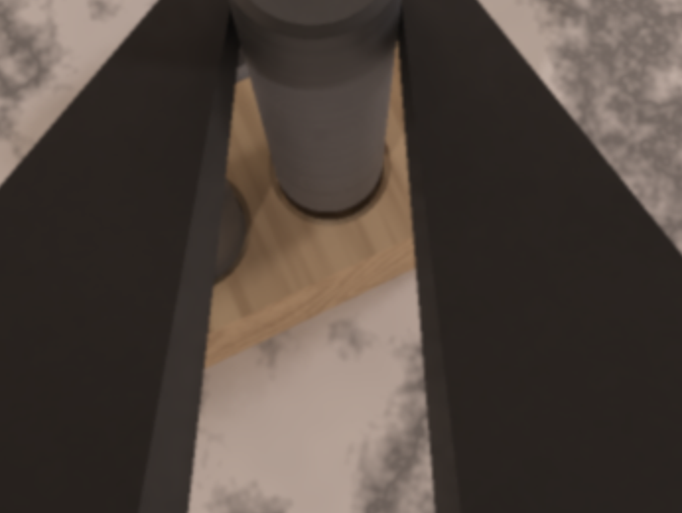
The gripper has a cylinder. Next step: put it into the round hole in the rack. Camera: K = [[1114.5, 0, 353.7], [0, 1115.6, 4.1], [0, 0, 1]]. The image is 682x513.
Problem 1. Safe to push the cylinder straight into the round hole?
Yes. It's lined up and straight, so guide it straight in.
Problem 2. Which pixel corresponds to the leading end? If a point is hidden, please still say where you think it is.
[328, 158]
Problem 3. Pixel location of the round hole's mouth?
[329, 164]
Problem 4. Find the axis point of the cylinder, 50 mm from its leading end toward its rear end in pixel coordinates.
[322, 78]
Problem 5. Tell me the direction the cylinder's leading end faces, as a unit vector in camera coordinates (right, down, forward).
[0.00, 0.37, 0.93]
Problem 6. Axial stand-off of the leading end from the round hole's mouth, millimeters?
Unclear when looking along the axis: probably 0 to 10 mm. A look from the side would settle it.
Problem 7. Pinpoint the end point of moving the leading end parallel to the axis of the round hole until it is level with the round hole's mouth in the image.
[328, 163]
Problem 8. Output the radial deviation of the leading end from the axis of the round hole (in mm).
0.2 mm
